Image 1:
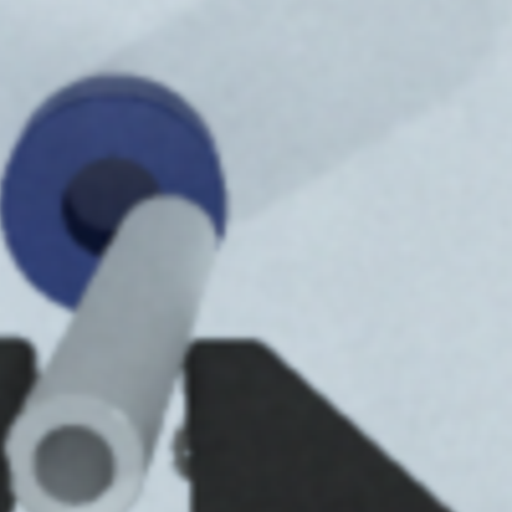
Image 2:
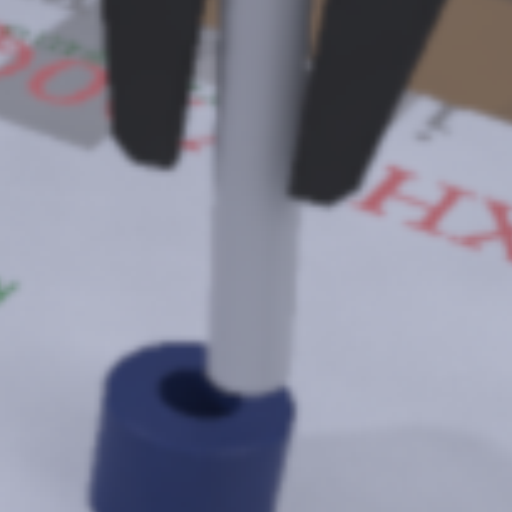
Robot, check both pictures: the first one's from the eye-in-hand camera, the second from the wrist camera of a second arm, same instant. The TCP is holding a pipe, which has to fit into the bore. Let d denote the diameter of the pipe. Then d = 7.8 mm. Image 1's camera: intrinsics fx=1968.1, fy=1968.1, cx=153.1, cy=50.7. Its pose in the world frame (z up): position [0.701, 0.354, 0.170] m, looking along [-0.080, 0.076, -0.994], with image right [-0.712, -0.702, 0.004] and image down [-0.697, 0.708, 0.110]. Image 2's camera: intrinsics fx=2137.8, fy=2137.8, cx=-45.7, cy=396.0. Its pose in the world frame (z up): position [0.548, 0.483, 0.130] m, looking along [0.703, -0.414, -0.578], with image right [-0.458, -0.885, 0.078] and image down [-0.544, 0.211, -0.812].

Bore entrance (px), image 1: [113, 208]
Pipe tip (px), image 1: [167, 245]
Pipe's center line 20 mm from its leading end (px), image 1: [137, 316]
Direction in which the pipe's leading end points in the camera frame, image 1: [0.11, -0.15, 0.98]
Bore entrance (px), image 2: [200, 393]
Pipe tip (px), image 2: [249, 369]
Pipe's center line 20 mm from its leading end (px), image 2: [257, 182]
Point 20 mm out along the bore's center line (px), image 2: [231, 213]
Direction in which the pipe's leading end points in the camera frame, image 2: [0.04, 0.81, 0.58]
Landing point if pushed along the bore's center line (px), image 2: [240, 415]
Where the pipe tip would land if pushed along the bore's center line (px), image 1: [167, 231]
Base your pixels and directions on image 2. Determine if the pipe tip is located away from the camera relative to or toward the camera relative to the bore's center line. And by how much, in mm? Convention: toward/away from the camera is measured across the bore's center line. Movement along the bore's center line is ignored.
Toward, 2.4 mm
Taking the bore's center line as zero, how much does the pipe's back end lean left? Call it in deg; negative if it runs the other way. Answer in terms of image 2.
6.8
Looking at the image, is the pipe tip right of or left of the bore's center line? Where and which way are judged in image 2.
Right
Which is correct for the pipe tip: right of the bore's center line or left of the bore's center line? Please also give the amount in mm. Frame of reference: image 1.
Right, 4.4 mm
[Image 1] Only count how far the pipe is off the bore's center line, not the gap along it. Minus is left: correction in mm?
-4.4 mm
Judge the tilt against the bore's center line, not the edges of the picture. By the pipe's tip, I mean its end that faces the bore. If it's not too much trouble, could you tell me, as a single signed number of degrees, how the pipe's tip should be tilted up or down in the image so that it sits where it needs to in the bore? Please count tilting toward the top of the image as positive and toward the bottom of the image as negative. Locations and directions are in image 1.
-2.1°
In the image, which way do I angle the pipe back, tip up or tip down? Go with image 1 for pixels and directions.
Tip down
